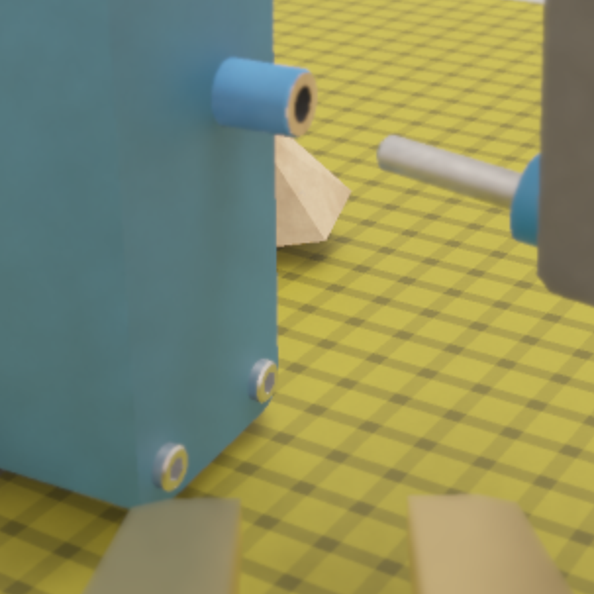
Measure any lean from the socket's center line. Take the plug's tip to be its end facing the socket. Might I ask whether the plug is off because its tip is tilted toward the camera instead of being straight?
No
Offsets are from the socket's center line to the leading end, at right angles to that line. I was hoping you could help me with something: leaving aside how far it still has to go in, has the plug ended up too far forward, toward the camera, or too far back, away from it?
forward
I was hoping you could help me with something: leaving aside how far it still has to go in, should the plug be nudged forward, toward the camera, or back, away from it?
back
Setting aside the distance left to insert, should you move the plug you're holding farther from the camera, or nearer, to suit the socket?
Farther
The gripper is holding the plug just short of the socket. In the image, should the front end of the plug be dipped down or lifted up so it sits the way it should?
down
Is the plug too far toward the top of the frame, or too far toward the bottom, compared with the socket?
Too far toward the bottom
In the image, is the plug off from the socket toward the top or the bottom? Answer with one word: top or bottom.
bottom
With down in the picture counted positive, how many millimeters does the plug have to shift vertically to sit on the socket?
-3.6 mm
